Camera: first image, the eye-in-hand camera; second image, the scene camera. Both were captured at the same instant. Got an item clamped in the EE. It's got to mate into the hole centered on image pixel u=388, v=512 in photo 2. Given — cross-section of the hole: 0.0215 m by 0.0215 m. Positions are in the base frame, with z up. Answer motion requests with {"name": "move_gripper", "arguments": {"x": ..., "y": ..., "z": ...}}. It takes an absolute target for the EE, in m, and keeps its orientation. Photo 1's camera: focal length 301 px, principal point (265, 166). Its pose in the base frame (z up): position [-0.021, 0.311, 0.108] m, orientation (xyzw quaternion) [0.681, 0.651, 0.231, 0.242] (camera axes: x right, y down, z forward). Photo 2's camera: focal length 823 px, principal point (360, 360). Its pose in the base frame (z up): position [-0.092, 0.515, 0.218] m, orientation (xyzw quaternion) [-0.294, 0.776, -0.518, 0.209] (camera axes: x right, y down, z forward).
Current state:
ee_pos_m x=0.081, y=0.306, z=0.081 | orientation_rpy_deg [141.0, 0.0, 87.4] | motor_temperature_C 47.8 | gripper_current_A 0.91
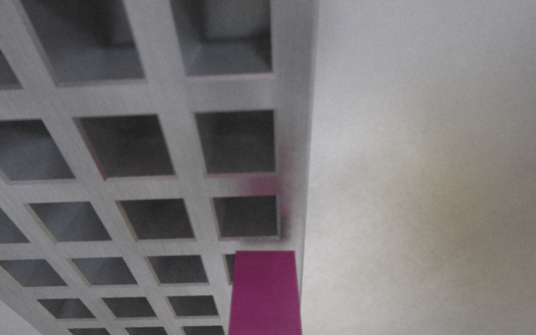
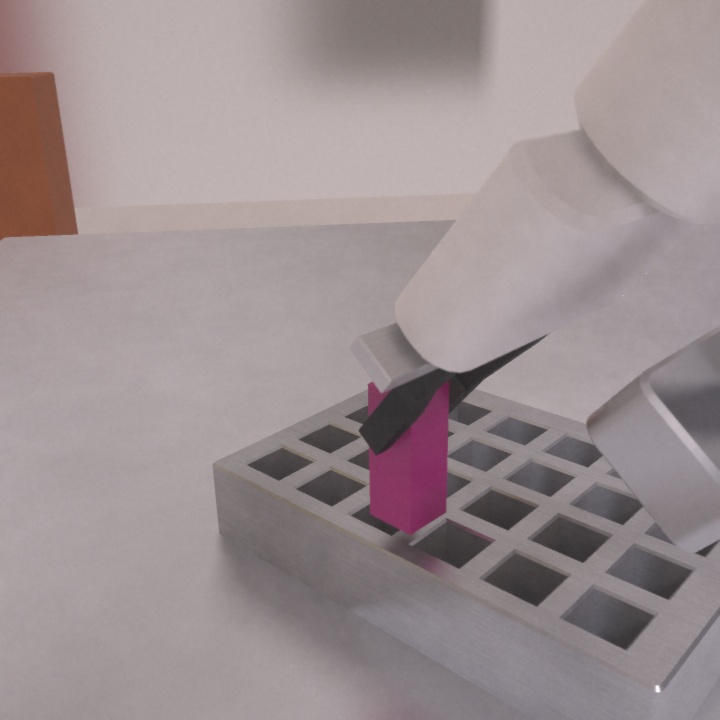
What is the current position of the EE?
x=0.081, y=0.306, z=0.081
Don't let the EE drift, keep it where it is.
{"name": "move_gripper", "arguments": {"x": 0.081, "y": 0.306, "z": 0.081}}
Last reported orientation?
[141.0, 0.0, 87.4]
